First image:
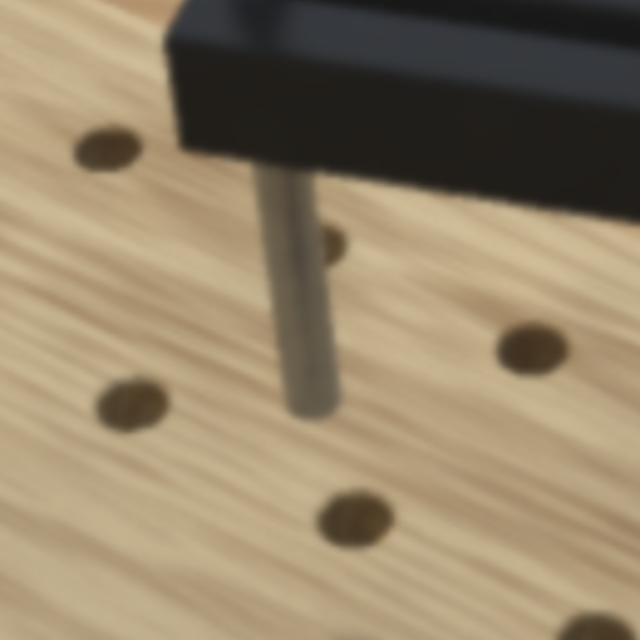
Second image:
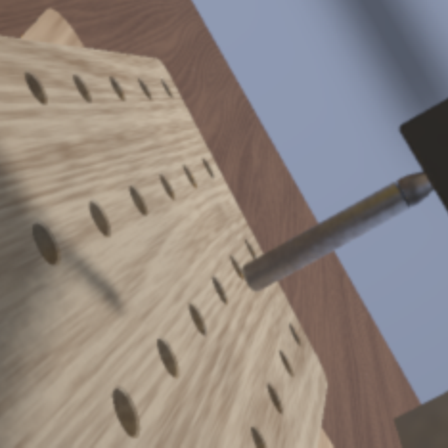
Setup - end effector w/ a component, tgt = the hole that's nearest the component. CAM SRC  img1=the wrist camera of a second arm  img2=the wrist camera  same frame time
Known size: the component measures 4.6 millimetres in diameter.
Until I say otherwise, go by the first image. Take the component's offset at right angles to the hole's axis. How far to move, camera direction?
5 mm away from the camera.
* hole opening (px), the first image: (355, 518)
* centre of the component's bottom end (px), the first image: (314, 404)
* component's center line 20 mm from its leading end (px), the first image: (288, 213)
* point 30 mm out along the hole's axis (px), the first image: (324, 241)
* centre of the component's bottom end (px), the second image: (248, 279)
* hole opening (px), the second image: (168, 356)
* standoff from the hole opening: 18 mm
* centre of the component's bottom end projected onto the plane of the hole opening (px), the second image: (151, 330)
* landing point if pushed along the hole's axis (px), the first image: (333, 563)

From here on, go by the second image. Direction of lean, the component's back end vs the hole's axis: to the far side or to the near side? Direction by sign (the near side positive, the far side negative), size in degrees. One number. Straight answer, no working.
0

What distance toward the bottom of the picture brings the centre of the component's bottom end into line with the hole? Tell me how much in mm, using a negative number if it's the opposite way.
+5
